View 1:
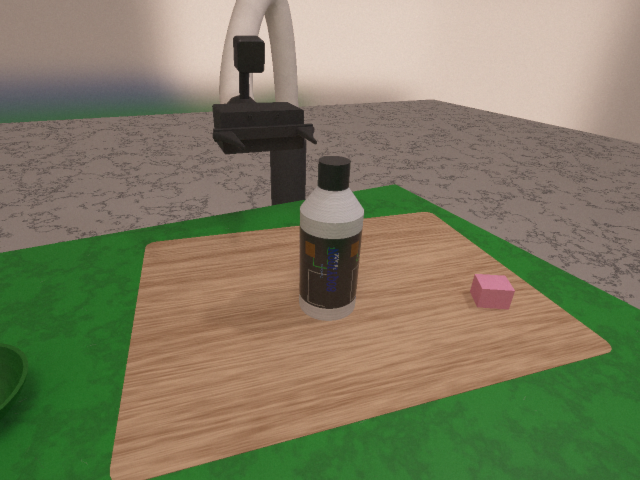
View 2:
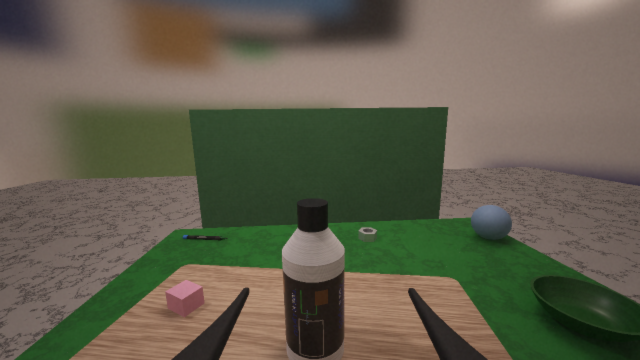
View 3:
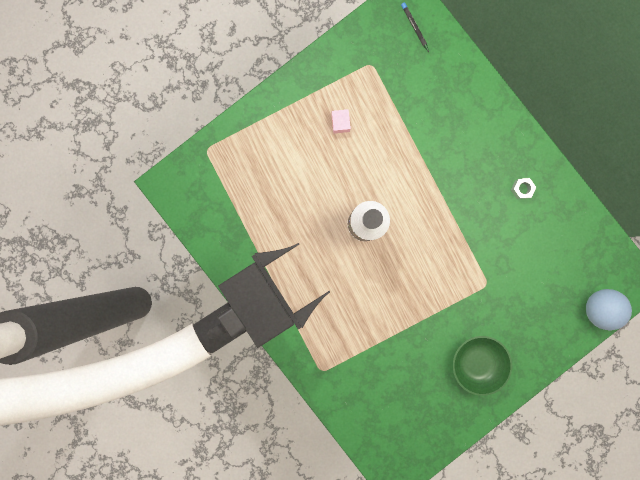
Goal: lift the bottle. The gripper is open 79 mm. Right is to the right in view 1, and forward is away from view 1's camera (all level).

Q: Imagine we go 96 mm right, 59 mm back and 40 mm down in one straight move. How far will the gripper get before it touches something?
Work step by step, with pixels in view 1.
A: Path of the gripper's tip: (281, 145) to (371, 203)
Height above the table: 140 mm to 100 mm
After 103 mm, a finger hits the bottle at (320, 198).
Answer: About 103 mm
